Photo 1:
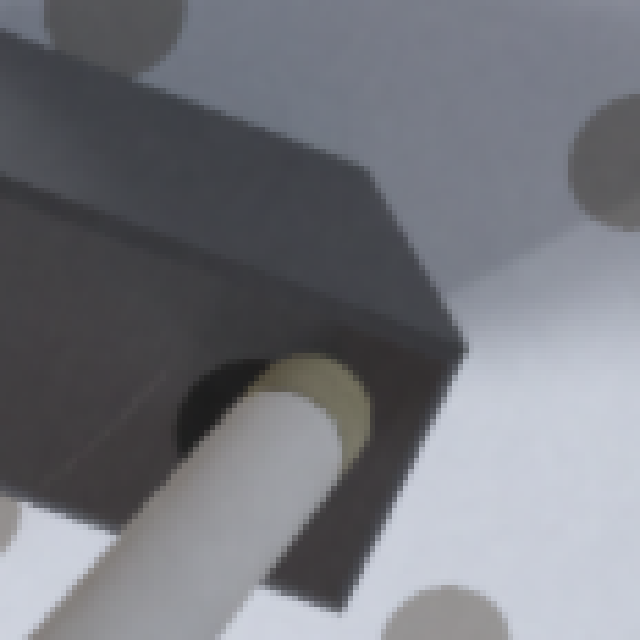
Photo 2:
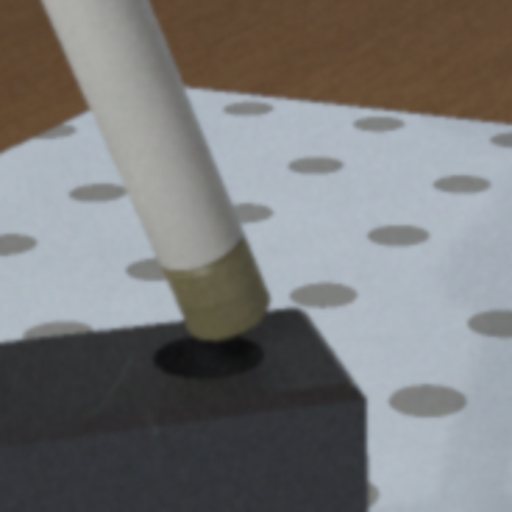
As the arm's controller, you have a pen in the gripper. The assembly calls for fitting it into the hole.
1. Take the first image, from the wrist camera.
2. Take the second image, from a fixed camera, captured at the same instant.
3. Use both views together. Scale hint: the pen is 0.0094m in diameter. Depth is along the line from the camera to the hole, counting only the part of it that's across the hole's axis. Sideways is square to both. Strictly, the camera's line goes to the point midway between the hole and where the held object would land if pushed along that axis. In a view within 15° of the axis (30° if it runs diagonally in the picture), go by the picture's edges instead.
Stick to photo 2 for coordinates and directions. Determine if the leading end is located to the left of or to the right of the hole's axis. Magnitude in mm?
3 mm right
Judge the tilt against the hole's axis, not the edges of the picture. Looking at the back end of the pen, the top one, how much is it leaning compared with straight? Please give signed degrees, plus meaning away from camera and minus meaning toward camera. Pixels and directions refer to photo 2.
-12°
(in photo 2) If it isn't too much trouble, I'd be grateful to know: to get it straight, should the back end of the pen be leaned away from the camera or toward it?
Away
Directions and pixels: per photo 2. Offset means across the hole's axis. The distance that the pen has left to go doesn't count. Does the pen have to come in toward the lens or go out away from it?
in
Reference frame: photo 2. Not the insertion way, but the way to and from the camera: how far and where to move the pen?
5 mm closer to the camera
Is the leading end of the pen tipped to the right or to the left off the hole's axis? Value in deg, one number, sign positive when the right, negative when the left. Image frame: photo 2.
18
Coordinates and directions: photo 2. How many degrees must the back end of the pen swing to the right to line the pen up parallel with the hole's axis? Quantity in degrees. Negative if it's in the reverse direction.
18
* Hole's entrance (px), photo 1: (248, 430)
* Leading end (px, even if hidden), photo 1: (313, 410)
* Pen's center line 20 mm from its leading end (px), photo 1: (243, 495)
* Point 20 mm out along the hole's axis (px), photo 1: (278, 522)
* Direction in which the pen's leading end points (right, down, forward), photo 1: [0.38, -0.38, 0.85]
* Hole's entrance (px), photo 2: (208, 356)
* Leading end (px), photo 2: (232, 318)
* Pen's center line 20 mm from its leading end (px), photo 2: (166, 165)
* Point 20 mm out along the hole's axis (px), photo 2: (201, 174)
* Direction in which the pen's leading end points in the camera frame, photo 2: [0.30, 0.82, 0.49]
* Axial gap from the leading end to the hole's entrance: 2 mm
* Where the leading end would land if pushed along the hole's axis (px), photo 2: (232, 338)
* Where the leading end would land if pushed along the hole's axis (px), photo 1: (309, 400)
